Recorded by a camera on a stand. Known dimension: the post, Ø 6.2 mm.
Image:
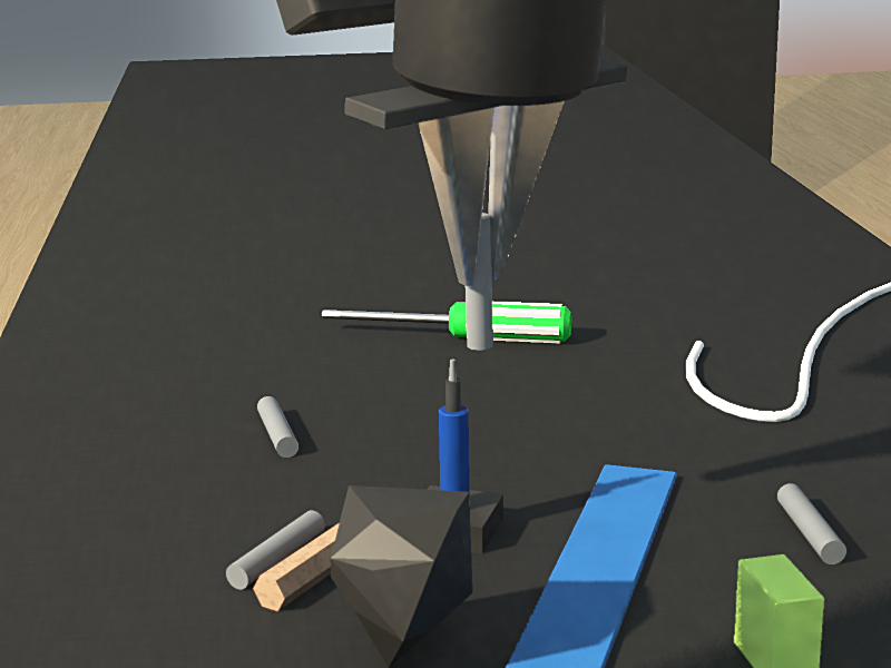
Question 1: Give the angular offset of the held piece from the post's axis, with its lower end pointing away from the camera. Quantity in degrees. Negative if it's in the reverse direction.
+1.0
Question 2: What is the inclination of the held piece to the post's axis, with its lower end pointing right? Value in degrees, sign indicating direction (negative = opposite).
+1.0
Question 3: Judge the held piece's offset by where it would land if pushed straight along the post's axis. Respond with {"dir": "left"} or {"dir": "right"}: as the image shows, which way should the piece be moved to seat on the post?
{"dir": "left"}
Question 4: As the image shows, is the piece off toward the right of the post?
Yes
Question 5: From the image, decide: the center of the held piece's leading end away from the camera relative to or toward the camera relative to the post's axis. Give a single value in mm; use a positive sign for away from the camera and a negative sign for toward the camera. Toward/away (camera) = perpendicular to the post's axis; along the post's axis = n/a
-2
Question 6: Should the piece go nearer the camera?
No
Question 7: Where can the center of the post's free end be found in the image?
[452, 360]
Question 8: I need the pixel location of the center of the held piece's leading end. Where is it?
[480, 346]
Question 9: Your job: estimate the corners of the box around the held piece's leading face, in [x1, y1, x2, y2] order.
[467, 341, 493, 350]
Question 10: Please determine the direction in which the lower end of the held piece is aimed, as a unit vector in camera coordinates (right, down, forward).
[0.03, 0.94, 0.35]
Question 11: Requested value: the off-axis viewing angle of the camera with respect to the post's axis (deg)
69.5 degrees
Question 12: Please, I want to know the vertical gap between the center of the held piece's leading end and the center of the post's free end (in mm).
6 mm
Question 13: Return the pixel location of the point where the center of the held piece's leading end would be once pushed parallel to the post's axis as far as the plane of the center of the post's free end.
[480, 361]
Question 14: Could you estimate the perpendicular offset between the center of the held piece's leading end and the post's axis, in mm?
11 mm
